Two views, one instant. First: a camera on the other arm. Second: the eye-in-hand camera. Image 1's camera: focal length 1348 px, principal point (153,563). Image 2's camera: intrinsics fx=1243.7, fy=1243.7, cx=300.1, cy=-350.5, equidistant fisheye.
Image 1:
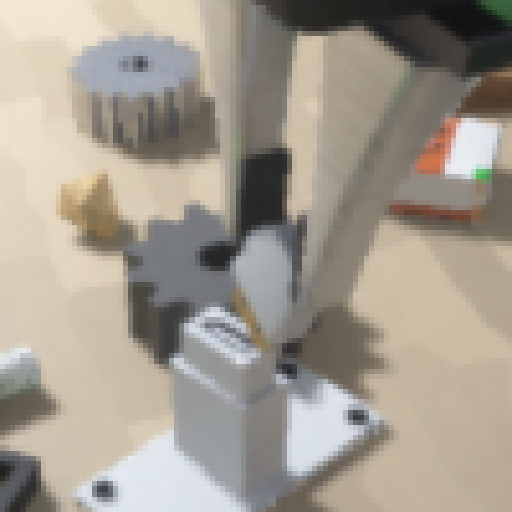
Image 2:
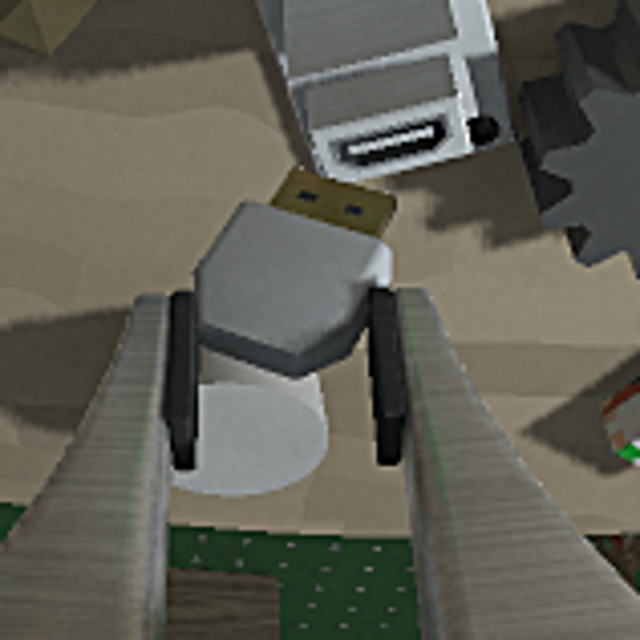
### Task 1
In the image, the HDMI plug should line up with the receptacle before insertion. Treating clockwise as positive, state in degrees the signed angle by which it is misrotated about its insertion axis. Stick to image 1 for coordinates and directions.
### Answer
+14.5°

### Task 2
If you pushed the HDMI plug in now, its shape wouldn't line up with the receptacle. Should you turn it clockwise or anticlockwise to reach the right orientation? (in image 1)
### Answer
Turn it anticlockwise.

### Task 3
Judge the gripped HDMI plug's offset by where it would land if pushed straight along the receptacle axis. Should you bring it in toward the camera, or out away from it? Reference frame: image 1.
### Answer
Out away from it

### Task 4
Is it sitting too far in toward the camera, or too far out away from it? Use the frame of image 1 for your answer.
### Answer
Too far in toward the camera

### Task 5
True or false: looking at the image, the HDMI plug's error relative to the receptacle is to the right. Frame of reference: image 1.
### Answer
True

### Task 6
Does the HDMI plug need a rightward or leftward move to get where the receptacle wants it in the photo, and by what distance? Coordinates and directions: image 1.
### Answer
Leftward, 5 mm

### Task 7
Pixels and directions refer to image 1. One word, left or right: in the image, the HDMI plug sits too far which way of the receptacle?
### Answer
right

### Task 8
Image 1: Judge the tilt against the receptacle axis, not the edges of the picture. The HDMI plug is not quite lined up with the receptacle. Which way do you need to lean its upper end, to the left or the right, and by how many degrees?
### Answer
To the left, 17.7°

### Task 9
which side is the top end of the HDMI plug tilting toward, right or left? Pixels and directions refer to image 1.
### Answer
right

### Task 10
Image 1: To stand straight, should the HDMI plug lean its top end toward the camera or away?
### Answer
away

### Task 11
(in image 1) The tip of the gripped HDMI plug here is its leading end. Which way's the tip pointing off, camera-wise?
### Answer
Away from the camera.
